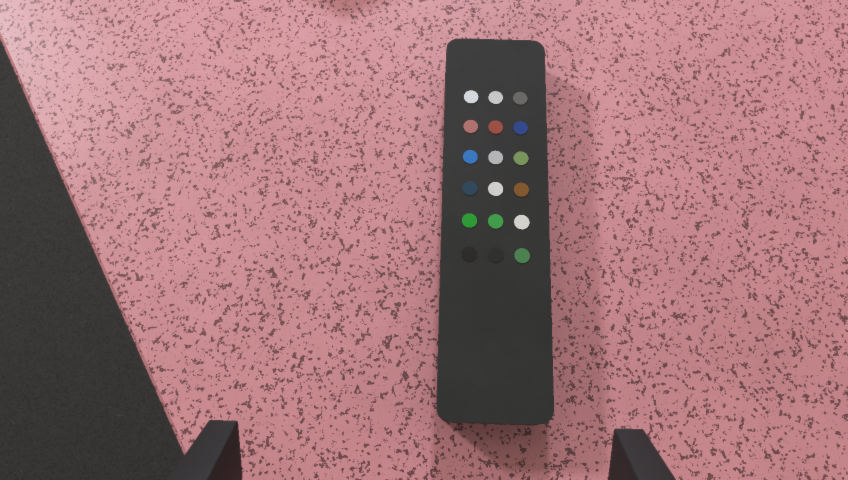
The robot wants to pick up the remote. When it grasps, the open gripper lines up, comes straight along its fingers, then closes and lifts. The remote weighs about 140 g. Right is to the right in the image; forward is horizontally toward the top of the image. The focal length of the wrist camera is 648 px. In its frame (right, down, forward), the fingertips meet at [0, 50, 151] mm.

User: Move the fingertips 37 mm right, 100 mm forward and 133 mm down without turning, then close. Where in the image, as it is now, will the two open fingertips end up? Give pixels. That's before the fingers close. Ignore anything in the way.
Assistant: [411, 224] and [593, 228]

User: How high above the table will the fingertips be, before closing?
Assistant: 11 mm

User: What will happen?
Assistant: It's held firmly, and lifts cleanly.

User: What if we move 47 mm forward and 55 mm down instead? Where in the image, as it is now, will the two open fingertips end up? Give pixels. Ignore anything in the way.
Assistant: [296, 300] and [553, 305]

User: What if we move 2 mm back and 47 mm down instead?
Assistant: [282, 454] and [567, 460]
